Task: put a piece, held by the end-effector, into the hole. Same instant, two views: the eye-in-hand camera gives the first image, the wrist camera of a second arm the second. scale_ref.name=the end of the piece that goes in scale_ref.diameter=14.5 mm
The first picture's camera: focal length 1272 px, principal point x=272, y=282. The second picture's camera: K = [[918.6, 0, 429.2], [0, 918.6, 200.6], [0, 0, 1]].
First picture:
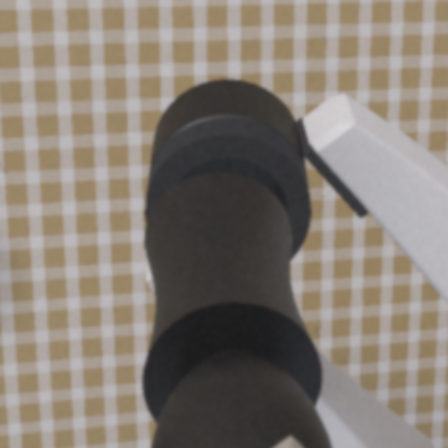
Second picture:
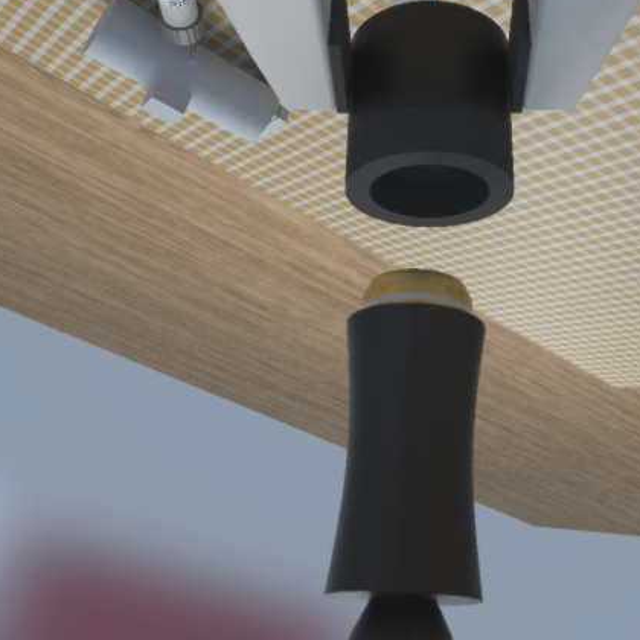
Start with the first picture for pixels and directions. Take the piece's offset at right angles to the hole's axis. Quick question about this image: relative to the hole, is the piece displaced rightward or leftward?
It's displaced leftward.

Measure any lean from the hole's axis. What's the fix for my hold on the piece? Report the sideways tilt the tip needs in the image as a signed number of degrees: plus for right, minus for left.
3°

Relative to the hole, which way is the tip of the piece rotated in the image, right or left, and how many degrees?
Left, 3 degrees

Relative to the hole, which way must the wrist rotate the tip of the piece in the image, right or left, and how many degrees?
Right, 3 degrees

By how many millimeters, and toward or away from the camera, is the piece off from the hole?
4 mm toward the camera.

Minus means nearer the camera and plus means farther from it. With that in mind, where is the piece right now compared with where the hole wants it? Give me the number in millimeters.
-4 mm
